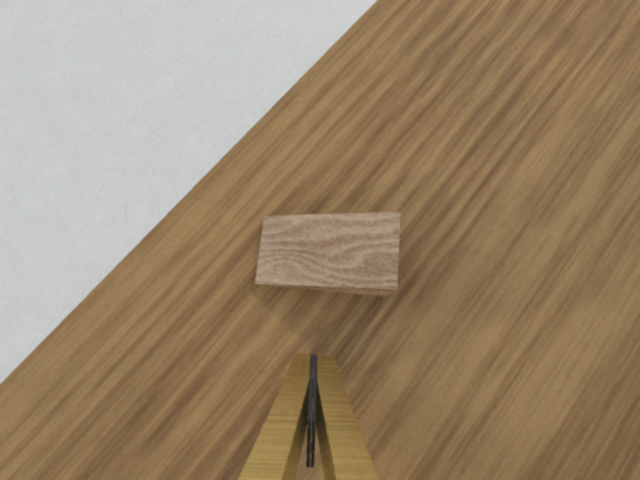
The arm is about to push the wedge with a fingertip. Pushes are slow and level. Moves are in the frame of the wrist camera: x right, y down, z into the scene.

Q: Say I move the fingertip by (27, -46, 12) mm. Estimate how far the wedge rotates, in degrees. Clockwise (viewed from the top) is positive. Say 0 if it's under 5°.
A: -31
